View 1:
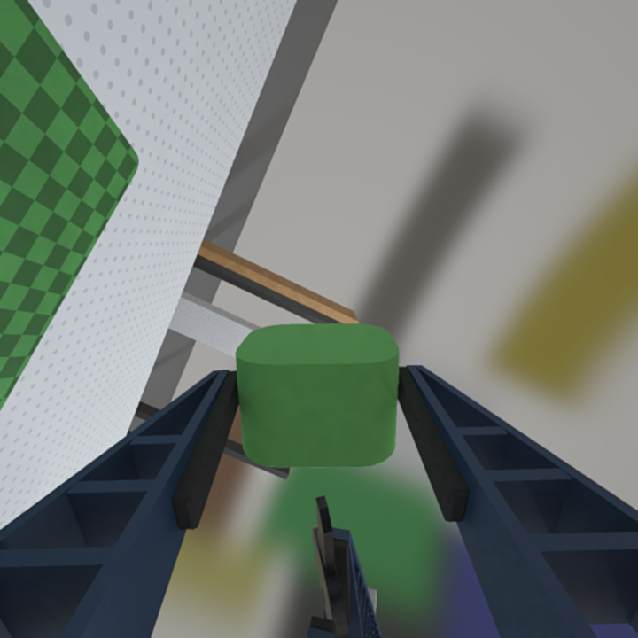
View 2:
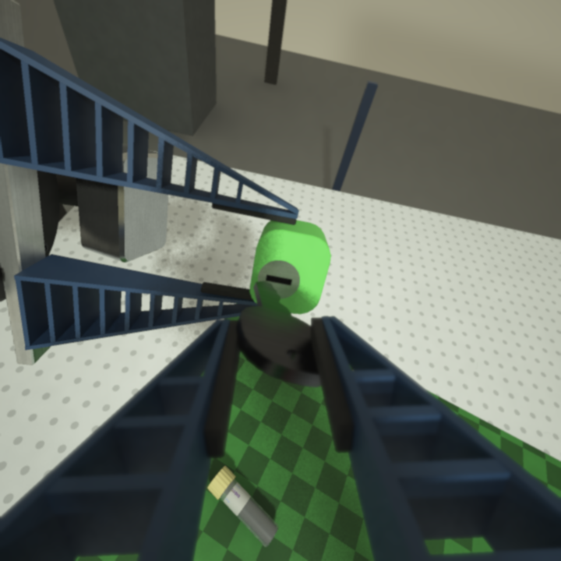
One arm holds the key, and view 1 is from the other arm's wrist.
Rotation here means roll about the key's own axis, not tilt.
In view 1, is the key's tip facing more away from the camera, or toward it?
toward
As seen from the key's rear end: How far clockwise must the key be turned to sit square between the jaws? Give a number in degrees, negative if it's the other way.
-26
